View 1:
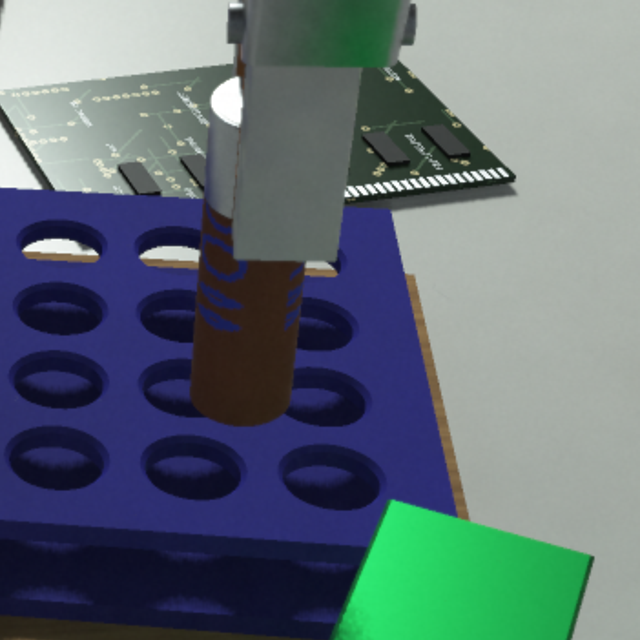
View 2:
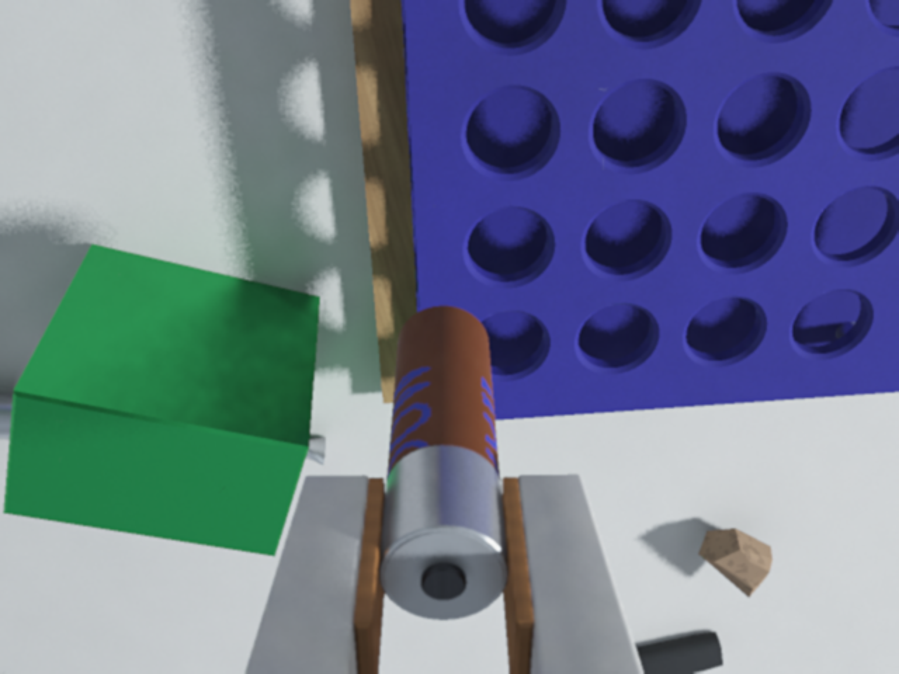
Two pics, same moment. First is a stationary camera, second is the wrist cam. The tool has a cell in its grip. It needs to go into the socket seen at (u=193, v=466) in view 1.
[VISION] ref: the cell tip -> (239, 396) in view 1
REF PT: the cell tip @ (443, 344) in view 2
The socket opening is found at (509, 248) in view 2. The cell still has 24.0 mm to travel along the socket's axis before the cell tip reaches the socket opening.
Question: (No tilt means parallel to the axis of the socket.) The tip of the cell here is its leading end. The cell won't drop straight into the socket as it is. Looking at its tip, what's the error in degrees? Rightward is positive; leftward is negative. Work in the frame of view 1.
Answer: +3°
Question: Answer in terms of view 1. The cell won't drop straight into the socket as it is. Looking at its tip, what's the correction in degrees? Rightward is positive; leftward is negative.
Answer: -3°
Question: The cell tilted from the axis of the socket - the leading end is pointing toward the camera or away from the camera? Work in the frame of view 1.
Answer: away
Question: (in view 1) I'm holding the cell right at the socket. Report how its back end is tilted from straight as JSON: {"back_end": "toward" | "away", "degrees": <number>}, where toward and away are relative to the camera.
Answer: {"back_end": "toward", "degrees": 5}
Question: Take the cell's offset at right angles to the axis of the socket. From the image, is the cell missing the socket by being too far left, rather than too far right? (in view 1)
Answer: No
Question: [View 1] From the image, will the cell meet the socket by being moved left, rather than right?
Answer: Yes
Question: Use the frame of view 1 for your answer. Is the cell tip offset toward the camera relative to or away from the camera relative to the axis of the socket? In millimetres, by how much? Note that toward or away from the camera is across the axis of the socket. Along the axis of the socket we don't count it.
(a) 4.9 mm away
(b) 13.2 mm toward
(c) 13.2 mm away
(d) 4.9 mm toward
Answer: b
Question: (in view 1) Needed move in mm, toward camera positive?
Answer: -13.2 mm
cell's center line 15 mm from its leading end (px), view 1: (247, 314)
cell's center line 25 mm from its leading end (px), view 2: (443, 439)
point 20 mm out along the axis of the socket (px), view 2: (526, 307)
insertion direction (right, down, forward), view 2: [-0.08, -0.55, 0.83]
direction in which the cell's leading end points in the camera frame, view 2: [-0.01, -0.50, 0.86]
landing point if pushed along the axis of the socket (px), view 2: (433, 269)
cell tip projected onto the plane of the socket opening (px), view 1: (219, 524)
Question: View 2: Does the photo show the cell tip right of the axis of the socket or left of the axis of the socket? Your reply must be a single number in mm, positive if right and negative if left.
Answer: -14.1
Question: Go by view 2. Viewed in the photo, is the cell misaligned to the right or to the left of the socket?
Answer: Left
